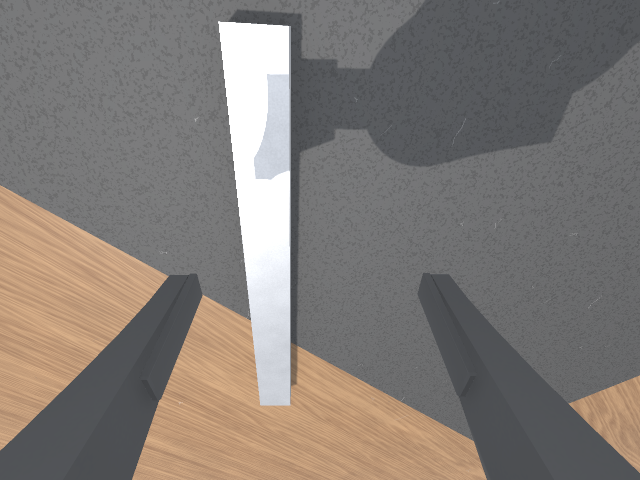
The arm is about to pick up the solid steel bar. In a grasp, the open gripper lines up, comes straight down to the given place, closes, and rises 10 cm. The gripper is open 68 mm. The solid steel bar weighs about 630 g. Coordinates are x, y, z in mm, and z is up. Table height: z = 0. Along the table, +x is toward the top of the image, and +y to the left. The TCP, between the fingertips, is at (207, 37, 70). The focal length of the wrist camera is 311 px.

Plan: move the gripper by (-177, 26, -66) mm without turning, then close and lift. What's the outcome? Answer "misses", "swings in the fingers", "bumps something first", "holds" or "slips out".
swings in the fingers
